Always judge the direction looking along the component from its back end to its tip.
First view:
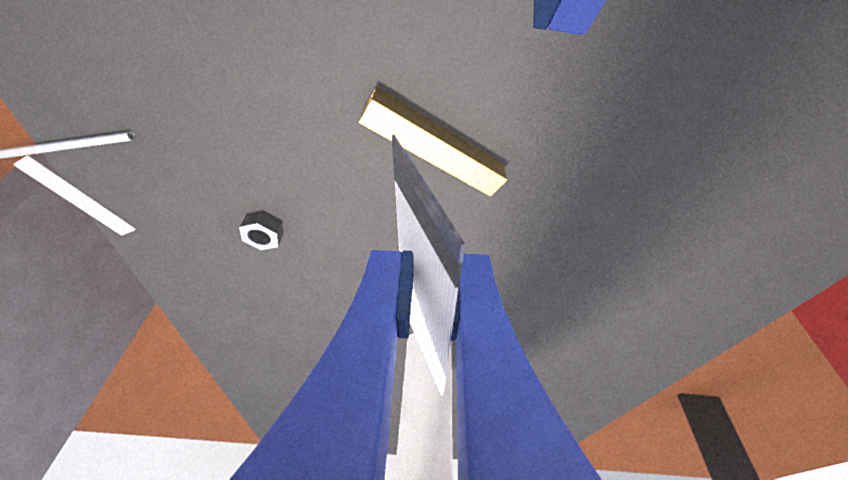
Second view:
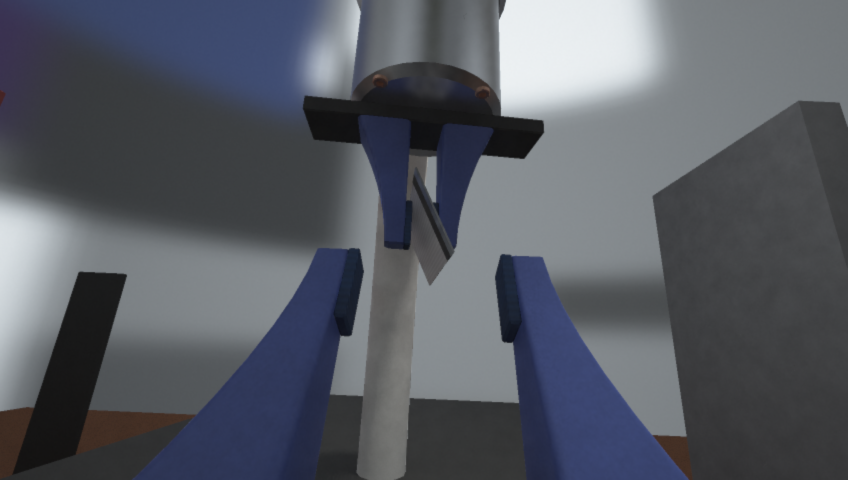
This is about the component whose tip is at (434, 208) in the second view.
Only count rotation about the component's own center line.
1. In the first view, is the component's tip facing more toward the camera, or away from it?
toward
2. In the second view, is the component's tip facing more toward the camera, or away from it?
toward
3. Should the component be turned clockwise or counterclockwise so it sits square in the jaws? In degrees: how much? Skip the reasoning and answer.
25° counterclockwise
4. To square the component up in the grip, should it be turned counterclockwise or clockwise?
counterclockwise
